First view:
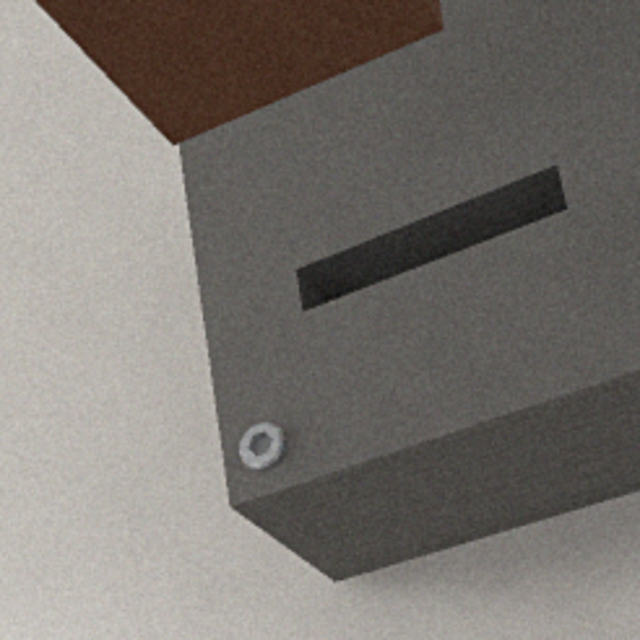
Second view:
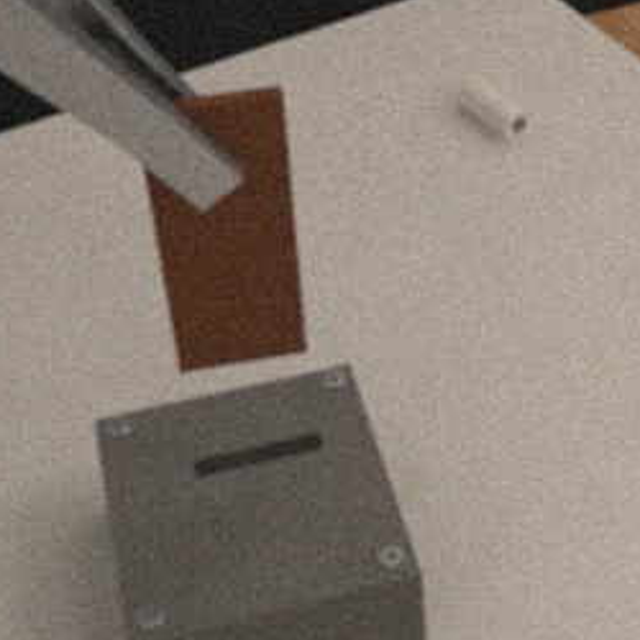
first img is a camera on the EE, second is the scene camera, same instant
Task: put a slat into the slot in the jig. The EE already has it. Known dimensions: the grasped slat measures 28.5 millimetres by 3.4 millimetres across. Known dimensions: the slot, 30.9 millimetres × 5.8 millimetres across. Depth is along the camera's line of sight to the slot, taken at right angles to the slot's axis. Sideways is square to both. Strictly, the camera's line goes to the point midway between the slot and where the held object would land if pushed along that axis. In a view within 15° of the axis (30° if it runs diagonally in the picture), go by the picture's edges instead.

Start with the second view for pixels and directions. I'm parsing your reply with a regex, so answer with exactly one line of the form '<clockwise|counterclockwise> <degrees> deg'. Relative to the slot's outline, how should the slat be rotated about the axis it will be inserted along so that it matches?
counterclockwise 3 deg
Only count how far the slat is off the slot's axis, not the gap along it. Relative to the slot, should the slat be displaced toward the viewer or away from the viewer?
Away from the viewer
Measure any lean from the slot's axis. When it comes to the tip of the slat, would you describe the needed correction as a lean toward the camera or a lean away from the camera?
Toward
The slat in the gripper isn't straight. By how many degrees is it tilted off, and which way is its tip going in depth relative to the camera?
3°, tip away from the camera
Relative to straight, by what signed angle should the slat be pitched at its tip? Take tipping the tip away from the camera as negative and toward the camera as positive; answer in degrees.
+3°
